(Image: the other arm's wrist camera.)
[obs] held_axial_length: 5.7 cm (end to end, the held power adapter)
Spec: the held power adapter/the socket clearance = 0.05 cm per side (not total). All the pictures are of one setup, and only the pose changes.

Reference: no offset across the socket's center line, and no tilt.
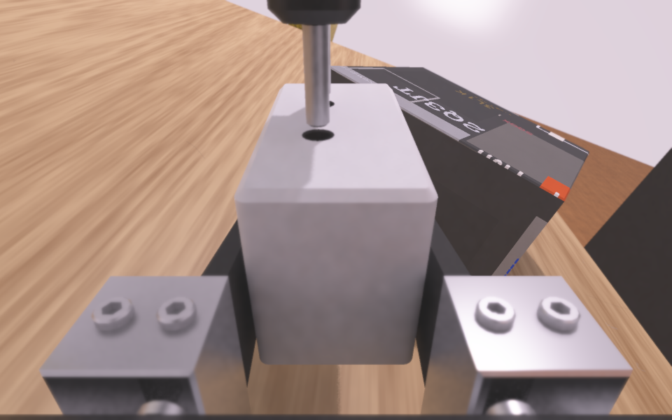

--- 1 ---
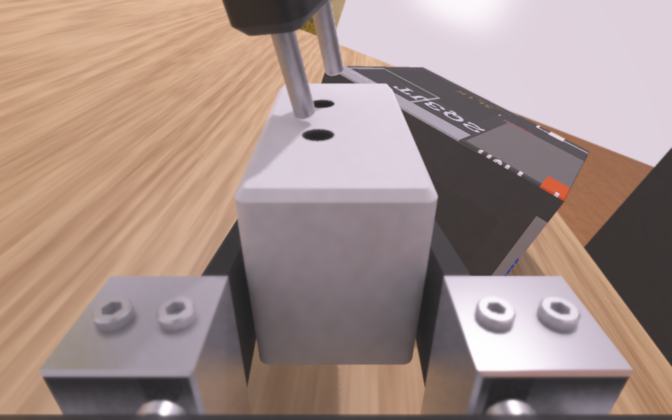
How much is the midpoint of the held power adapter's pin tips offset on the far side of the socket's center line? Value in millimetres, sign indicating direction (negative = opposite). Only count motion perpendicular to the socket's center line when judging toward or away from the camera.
6.5

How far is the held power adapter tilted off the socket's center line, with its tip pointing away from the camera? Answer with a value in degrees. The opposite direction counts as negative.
9

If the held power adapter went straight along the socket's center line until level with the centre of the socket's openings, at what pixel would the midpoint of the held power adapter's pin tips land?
(321, 108)

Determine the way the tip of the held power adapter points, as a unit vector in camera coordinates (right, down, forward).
[0.19, 0.73, 0.65]

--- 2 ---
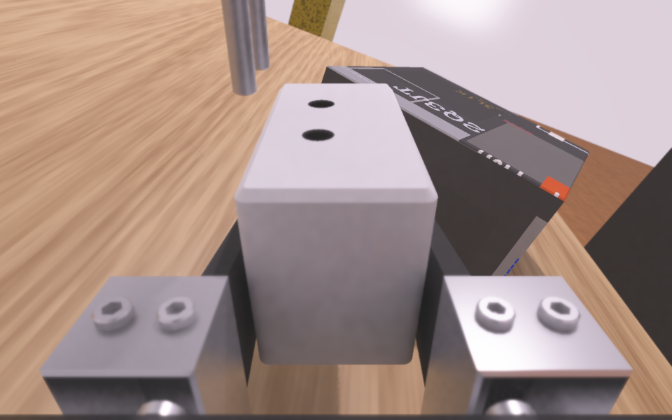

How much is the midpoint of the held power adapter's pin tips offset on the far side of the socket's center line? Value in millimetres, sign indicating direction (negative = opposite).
2.8

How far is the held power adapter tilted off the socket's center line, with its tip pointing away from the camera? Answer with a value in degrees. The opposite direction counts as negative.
0

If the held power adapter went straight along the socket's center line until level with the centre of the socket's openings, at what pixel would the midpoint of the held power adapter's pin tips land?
(257, 115)

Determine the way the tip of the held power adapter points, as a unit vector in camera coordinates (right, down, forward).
[-0.01, 0.85, 0.53]

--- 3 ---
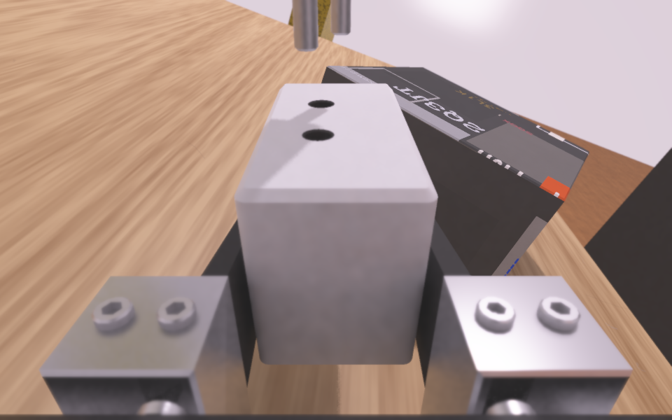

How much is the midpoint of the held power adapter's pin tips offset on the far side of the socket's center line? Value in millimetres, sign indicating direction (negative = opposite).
5.6

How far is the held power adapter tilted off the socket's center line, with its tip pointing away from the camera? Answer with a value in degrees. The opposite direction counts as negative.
0

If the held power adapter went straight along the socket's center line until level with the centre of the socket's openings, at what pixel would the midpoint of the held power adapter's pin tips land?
(326, 109)

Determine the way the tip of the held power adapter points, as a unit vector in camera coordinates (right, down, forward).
[0.00, 0.85, 0.53]

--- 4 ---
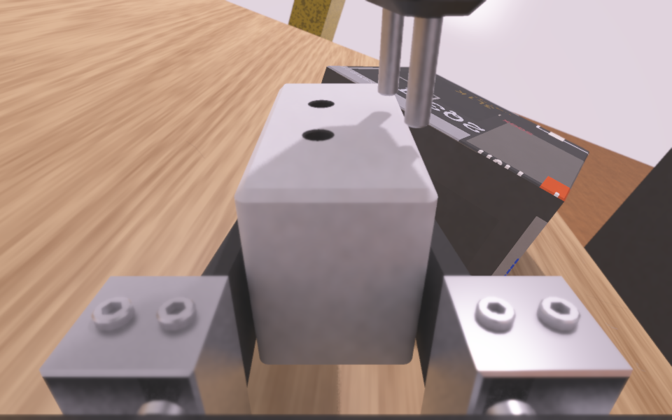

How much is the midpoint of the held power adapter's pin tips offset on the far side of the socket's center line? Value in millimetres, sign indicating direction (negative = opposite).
-3.6

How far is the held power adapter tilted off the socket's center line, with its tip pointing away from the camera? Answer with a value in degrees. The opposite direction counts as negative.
0

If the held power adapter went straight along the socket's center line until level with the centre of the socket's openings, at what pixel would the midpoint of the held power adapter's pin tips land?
(398, 125)

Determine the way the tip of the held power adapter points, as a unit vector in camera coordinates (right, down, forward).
[0.00, 0.85, 0.53]

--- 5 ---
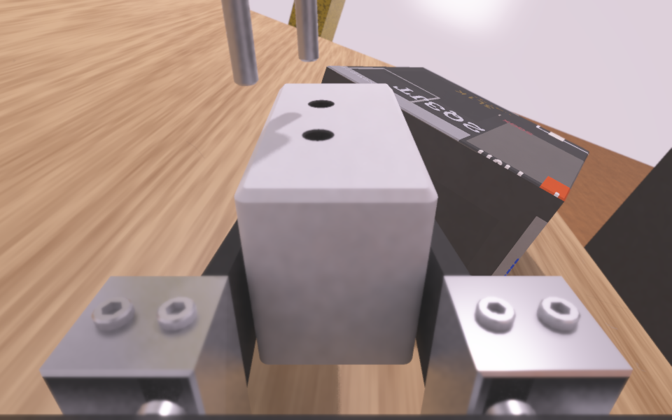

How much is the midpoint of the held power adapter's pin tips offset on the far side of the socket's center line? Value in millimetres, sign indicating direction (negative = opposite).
1.1

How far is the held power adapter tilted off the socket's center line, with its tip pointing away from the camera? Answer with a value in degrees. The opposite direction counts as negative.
2

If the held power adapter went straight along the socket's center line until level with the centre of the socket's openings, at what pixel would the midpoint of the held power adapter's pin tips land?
(283, 117)

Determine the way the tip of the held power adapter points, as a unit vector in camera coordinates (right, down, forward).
[0.02, 0.83, 0.56]

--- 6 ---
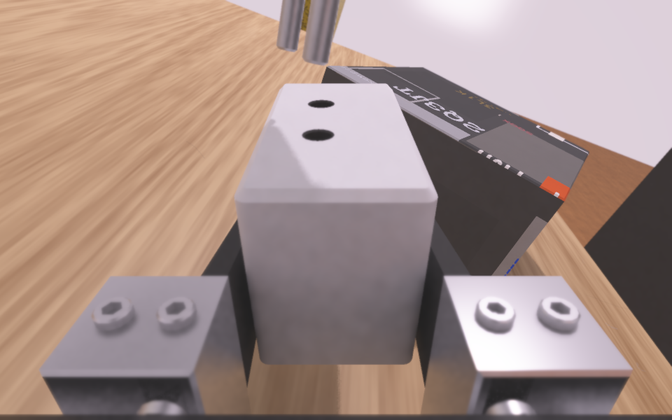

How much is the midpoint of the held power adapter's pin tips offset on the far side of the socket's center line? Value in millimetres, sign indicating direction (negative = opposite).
-3.0

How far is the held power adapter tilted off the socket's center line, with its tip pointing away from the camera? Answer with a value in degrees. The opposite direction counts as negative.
-8

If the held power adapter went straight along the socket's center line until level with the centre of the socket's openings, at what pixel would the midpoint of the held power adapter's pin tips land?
(302, 123)

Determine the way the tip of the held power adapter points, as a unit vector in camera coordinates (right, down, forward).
[-0.20, 0.90, 0.40]
